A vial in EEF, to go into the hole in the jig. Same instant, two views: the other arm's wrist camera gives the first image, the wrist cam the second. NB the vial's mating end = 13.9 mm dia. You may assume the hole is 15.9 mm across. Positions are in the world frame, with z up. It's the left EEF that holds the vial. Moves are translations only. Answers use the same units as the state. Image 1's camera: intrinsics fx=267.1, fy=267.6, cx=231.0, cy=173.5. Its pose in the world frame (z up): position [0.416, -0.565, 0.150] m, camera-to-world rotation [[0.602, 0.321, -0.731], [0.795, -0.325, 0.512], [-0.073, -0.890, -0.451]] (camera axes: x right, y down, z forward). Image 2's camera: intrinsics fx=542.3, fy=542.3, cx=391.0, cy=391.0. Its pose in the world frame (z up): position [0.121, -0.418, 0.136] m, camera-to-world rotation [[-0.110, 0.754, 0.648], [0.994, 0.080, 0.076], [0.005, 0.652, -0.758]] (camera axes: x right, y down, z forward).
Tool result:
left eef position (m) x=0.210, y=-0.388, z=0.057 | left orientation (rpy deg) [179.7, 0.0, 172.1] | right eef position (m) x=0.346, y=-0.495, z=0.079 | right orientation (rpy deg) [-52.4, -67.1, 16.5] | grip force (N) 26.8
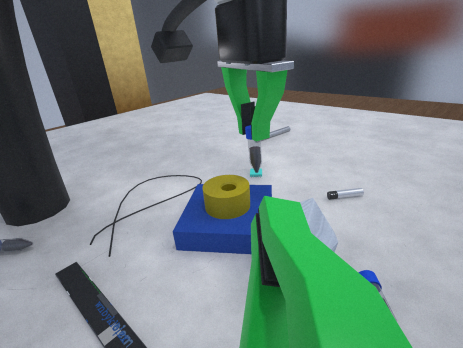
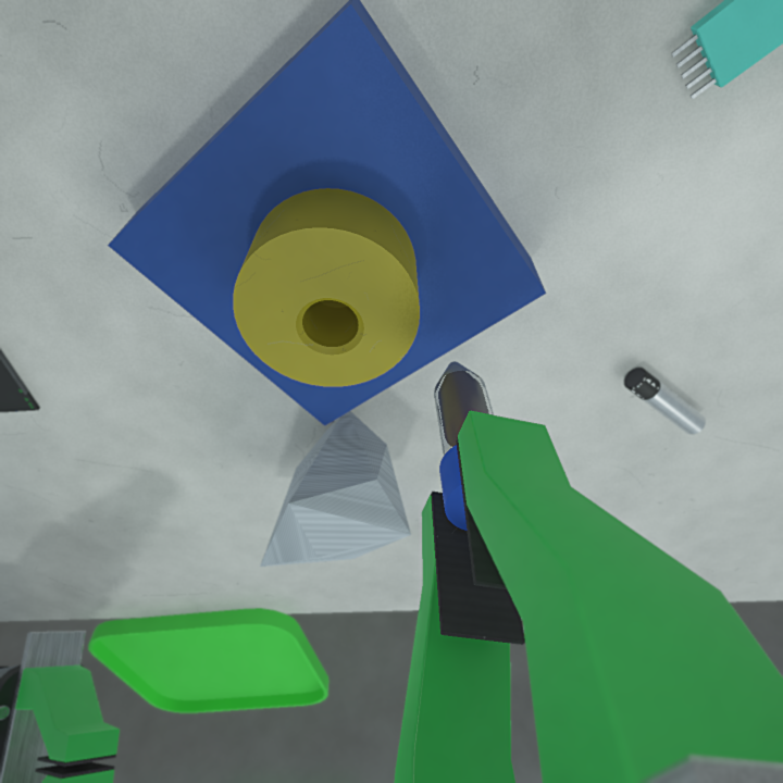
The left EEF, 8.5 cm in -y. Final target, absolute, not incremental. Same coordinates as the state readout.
x=0.210, y=-0.473, z=0.057
